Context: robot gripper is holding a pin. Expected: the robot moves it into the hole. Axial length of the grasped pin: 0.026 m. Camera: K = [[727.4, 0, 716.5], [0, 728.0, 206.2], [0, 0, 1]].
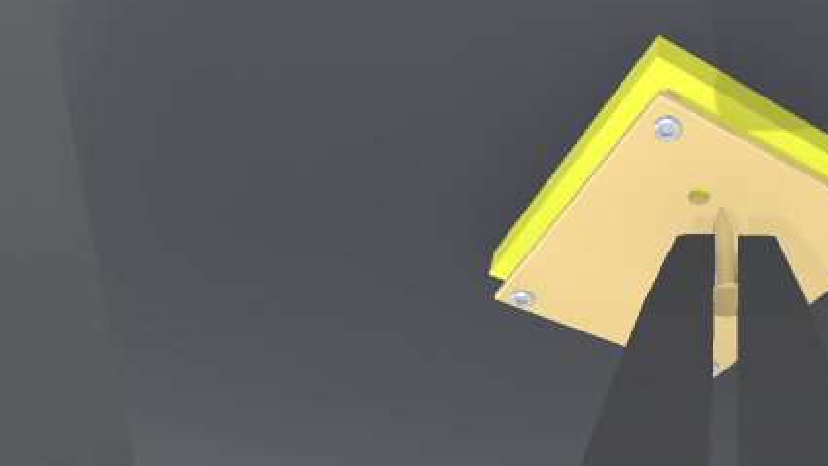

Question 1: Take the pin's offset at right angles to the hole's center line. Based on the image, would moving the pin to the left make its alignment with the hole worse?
No

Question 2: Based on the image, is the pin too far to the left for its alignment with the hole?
No

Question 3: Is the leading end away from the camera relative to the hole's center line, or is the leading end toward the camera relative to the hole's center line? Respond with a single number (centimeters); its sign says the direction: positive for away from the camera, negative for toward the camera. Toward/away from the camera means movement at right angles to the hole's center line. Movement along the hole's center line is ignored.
+0.12

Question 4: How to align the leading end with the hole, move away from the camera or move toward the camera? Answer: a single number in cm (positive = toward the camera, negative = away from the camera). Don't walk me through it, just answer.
+0.12

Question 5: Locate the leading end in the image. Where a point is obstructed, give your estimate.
[720, 207]

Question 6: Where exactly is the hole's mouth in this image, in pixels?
[698, 197]

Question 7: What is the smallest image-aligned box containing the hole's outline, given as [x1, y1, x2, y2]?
[687, 189, 709, 204]

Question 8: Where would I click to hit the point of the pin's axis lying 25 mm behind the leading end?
[728, 298]

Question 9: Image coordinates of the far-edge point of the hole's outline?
[699, 204]

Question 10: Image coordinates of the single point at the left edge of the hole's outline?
[687, 197]

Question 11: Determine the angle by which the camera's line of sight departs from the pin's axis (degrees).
45°

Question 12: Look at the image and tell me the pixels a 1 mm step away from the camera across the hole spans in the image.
3.2

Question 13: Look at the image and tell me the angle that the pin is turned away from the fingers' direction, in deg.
4°

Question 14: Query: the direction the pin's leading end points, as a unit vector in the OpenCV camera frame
[-0.06, -0.70, 0.71]

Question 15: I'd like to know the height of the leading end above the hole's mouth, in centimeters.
0.22 cm

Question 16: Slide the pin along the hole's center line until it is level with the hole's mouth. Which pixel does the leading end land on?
[720, 200]

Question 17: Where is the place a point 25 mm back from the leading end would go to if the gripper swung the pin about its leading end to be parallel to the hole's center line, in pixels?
[723, 299]

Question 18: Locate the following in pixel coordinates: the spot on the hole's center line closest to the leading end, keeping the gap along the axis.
[699, 204]
